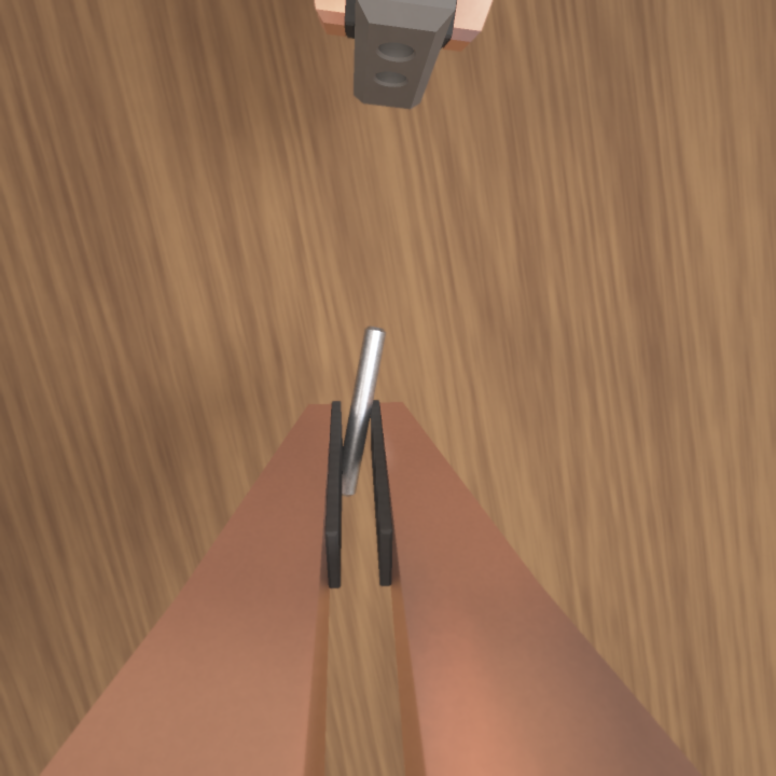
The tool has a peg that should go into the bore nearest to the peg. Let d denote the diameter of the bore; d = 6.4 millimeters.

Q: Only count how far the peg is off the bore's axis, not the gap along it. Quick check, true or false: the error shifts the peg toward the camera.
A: False
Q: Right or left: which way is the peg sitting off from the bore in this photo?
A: right
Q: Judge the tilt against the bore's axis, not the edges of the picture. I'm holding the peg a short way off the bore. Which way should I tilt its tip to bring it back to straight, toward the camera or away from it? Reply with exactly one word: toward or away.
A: toward
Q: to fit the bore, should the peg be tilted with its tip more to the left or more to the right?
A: left
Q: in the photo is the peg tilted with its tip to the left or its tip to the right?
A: right
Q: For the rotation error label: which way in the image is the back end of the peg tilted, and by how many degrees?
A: Left, 6°
